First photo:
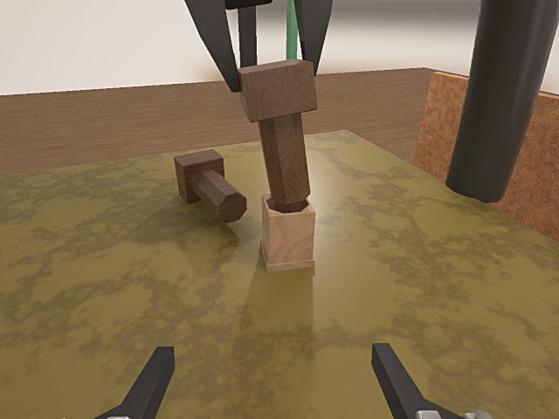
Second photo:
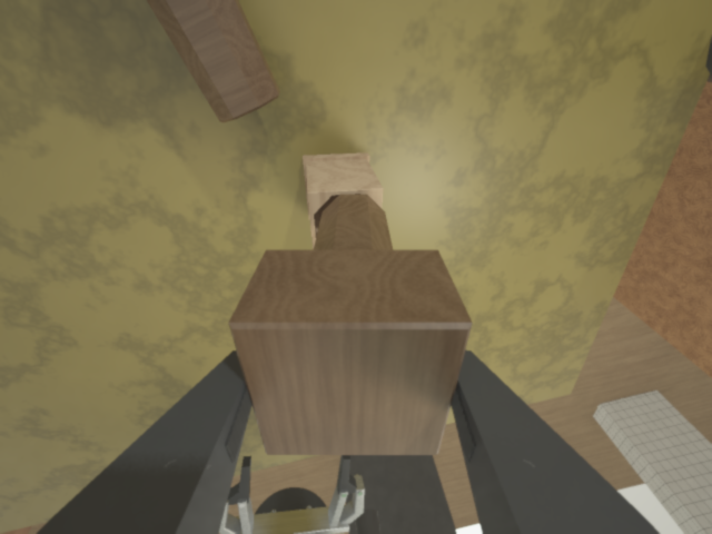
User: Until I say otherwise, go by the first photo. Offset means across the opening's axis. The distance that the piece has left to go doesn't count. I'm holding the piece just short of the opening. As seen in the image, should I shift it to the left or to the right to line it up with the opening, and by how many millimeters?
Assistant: To the left, 3.0 mm
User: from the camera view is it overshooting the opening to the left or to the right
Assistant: to the right
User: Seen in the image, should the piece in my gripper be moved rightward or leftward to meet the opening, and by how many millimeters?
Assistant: Leftward, 3.0 mm
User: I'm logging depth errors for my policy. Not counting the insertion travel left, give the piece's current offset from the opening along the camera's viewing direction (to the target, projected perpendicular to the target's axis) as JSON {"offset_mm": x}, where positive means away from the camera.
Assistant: {"offset_mm": 4.0}
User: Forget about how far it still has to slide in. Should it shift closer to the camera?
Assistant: Yes
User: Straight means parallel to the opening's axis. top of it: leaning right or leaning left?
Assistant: left
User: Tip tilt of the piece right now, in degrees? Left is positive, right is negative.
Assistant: -9°
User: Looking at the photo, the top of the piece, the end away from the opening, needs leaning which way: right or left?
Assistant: right
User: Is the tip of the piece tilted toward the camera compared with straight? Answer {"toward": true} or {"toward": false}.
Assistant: {"toward": true}
